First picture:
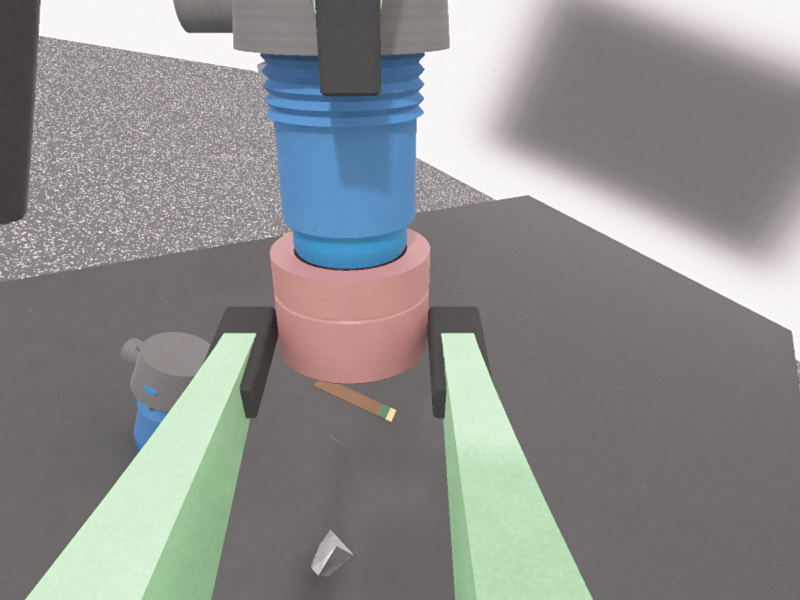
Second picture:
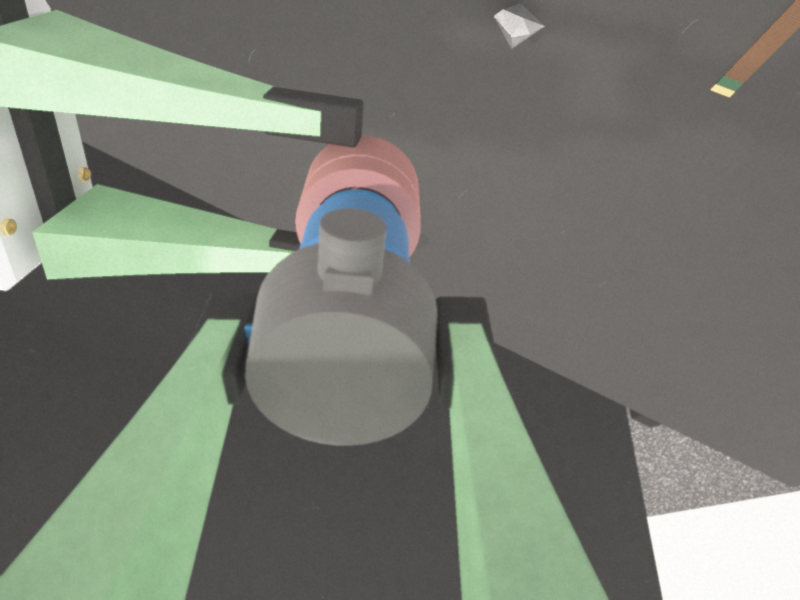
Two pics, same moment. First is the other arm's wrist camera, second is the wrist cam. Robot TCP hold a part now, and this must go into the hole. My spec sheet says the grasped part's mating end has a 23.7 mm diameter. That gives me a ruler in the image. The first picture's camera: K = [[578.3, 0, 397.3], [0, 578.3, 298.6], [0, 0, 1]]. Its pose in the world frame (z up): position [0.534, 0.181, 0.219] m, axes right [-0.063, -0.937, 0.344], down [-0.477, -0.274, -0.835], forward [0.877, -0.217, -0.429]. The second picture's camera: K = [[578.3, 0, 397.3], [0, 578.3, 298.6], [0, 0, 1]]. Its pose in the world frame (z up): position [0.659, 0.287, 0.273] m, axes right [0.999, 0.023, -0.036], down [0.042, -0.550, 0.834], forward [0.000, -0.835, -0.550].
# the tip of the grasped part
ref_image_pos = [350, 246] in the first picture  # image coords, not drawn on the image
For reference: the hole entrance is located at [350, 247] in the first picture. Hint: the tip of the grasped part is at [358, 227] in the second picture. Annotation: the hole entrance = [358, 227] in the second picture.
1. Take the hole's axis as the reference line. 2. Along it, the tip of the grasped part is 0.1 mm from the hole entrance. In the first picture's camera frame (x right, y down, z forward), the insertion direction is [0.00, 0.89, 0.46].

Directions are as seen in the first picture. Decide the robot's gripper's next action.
It's lined up and straight, so slide it straight in.

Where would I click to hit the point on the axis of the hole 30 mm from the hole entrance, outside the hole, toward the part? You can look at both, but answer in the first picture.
[345, 98]

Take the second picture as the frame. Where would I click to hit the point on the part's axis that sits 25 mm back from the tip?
[351, 280]

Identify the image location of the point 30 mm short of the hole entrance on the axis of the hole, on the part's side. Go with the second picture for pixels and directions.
[350, 293]

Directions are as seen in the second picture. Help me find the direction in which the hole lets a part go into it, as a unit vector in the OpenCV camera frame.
[0.00, -0.60, 0.80]

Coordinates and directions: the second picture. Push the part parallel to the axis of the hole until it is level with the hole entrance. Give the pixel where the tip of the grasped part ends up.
[358, 227]

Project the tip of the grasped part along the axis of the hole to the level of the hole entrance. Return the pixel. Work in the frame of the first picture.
[350, 247]

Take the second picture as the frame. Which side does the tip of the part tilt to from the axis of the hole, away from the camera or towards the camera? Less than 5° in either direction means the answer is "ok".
ok
